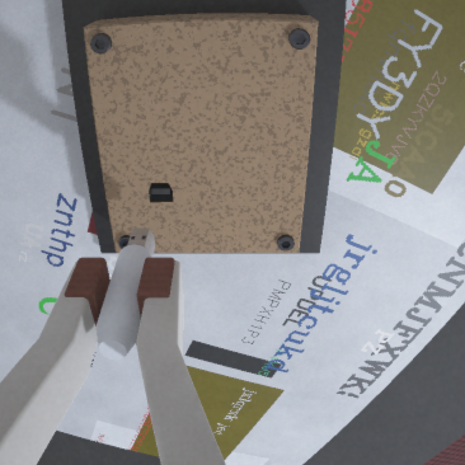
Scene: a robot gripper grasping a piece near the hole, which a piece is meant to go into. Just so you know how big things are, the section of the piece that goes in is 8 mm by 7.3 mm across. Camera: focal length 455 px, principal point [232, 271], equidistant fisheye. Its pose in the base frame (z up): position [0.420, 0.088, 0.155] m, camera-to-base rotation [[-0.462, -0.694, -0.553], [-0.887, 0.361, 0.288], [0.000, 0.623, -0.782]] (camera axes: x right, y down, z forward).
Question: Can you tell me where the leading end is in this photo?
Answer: [142, 237]
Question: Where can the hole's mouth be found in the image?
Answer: [160, 192]
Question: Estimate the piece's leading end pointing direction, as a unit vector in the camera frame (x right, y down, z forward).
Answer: [0.00, -0.62, 0.78]
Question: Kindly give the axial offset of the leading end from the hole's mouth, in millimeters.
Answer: 12.9
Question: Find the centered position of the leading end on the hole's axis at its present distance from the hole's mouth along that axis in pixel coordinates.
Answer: [155, 212]
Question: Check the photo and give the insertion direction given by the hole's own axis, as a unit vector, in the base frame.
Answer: [0.00, 0.00, -1.00]
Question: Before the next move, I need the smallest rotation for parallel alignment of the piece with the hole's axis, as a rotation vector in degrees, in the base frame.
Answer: [0, 0, 0]
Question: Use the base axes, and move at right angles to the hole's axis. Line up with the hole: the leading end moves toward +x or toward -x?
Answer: +x
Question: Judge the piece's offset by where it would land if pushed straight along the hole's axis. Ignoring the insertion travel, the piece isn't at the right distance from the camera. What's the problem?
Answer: It's too far from the camera.
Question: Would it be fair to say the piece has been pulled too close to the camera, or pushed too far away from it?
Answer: pushed
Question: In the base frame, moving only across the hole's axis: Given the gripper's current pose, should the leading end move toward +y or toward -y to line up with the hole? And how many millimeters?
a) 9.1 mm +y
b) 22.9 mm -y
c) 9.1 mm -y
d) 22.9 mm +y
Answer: c
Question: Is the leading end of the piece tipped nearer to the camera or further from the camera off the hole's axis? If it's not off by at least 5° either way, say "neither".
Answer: neither
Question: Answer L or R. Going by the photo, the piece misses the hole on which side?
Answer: L
